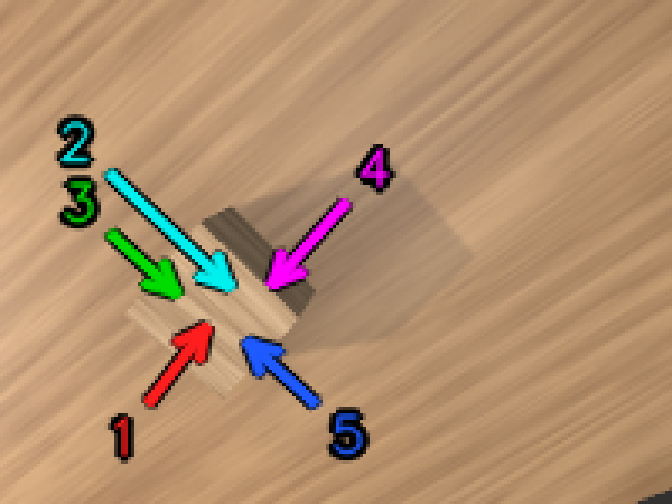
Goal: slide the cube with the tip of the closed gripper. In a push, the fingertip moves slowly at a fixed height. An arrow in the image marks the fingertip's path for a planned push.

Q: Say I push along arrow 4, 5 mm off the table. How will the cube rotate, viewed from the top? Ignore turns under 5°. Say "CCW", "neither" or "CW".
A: CW
